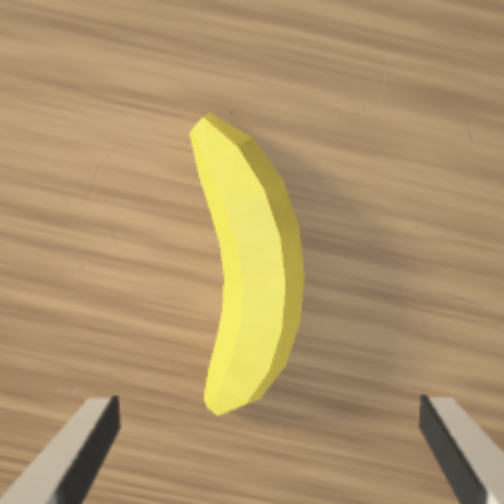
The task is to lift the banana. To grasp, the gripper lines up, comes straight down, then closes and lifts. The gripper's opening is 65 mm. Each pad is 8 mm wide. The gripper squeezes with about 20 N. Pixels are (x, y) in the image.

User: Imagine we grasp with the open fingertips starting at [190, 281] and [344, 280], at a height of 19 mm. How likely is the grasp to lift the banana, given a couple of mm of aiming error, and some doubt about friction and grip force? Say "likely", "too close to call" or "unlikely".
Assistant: too close to call
